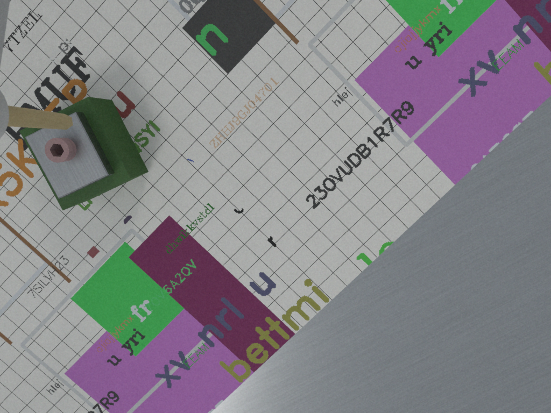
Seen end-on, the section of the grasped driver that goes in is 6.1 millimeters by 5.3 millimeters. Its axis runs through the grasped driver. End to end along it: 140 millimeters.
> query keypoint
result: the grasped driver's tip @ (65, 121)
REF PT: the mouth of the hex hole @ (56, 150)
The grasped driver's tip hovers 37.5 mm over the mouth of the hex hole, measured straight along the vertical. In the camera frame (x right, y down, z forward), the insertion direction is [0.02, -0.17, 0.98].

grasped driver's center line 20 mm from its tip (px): (44, 119)
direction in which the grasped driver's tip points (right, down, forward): [-0.06, -0.14, 0.99]
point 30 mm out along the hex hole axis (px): (22, 154)
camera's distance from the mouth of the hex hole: 24.9 cm
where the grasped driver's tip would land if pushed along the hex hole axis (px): (102, 122)

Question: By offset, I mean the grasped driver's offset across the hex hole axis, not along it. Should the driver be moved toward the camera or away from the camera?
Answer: away from the camera

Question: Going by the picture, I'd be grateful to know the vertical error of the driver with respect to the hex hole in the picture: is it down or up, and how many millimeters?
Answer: Up, 11.8 mm

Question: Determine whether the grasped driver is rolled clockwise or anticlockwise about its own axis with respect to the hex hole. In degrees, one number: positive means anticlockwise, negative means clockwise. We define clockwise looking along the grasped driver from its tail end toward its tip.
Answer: -20

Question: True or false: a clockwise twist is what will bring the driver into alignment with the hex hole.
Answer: False

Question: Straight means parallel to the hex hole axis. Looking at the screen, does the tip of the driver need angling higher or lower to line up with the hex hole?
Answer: Higher

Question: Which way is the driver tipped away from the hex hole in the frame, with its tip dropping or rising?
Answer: dropping

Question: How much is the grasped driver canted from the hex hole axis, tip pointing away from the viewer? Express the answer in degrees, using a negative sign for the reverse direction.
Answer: 5
